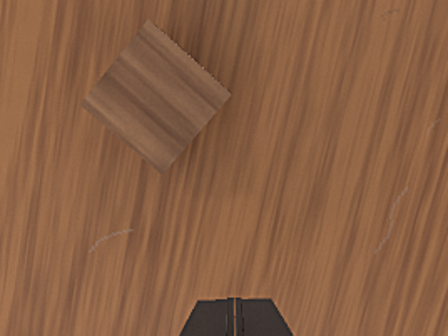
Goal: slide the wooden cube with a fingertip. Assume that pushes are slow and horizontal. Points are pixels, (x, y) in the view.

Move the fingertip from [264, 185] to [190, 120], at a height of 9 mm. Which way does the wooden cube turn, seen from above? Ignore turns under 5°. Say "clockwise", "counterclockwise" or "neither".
neither
